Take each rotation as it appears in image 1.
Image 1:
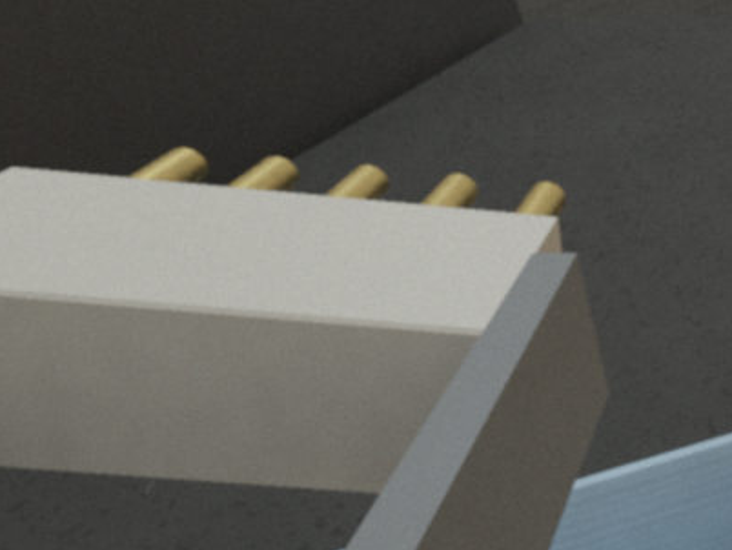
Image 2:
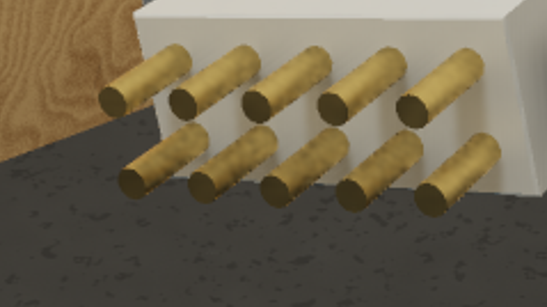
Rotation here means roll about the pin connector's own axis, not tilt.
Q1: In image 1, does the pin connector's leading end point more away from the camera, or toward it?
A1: Away

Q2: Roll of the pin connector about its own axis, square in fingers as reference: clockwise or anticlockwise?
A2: Clockwise

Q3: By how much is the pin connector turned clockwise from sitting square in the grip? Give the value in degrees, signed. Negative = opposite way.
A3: 6
